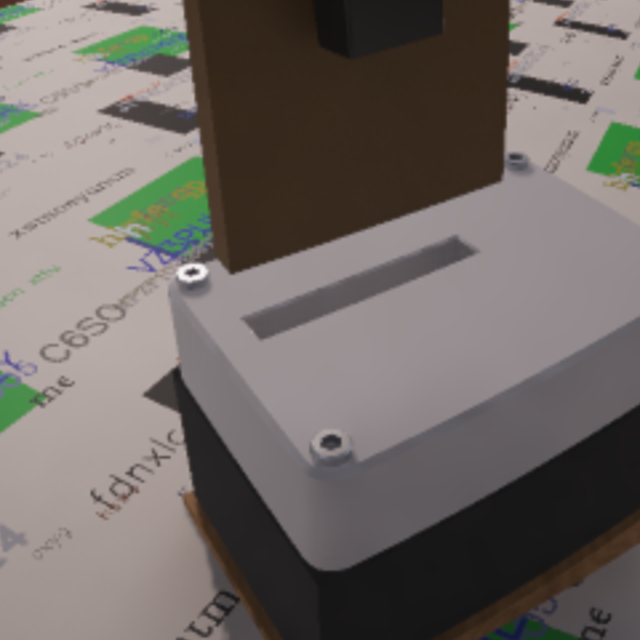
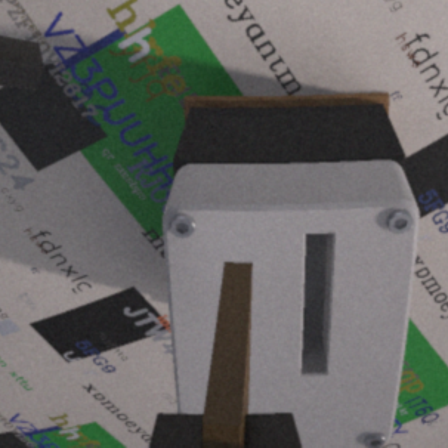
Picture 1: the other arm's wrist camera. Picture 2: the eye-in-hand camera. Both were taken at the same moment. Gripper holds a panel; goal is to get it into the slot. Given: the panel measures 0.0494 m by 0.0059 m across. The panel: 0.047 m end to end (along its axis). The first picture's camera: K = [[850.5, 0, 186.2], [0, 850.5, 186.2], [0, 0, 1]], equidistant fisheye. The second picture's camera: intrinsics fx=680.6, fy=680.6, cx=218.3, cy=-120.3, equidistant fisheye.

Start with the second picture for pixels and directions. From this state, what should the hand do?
Shift the panel 19.2 mm right and 12.4 mm farther from the camera. Then guide it straight in.
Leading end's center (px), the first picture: (368, 217)
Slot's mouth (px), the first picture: (367, 284)
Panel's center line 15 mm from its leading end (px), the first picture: (366, 129)
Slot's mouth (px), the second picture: (316, 310)
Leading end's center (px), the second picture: (237, 346)
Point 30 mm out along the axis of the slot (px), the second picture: (322, 384)
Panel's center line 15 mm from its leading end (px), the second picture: (233, 390)
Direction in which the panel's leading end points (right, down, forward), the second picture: [0.08, -0.04, 1.00]
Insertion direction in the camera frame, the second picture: [0.08, -0.04, 1.00]
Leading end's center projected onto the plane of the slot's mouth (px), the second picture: (243, 276)
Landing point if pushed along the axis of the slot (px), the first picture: (368, 361)
